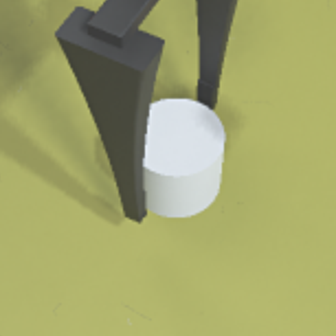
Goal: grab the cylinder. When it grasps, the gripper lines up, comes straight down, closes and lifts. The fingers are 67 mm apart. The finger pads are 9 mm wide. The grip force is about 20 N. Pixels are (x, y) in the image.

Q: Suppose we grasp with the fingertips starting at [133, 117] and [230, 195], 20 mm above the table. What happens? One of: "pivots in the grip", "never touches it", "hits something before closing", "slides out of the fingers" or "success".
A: success
